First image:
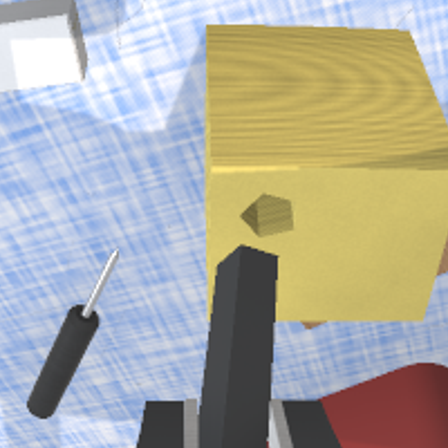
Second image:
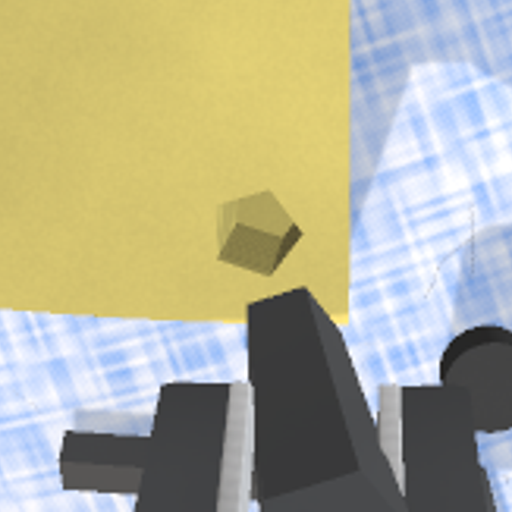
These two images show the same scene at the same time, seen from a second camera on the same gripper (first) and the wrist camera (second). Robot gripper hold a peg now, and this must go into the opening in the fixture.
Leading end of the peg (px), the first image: (250, 267)
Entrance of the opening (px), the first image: (270, 216)
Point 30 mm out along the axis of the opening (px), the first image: (281, 327)
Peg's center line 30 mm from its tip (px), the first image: (238, 403)
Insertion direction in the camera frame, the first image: [0.00, -0.73, 0.69]
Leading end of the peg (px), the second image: (289, 332)
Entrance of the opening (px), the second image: (254, 233)
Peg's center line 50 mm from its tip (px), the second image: (324, 500)
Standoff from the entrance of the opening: 22 mm
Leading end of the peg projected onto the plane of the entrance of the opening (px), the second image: (298, 287)
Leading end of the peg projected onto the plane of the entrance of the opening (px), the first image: (244, 187)
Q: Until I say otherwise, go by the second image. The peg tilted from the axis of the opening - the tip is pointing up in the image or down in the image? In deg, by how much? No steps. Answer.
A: Down, 0.3°
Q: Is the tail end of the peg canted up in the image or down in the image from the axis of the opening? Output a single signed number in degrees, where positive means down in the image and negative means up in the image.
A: -0.3
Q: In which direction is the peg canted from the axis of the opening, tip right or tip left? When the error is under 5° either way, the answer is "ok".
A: Left
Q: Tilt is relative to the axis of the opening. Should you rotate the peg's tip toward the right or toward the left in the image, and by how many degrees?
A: Toward the right, 6.2°
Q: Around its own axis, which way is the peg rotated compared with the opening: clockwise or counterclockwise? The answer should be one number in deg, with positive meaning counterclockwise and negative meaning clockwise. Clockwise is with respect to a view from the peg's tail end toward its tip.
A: 0.0
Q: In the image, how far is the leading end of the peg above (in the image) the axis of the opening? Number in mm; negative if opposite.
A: -7
